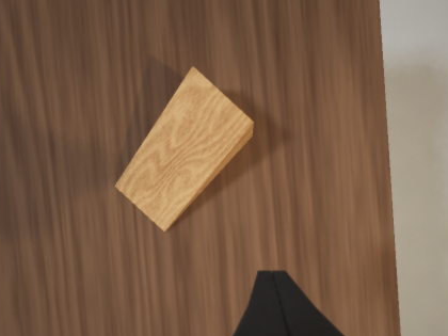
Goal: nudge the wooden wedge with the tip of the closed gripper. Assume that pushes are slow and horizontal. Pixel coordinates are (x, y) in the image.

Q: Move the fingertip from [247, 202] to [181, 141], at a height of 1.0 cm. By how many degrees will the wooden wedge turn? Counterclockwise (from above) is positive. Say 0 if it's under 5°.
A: -28
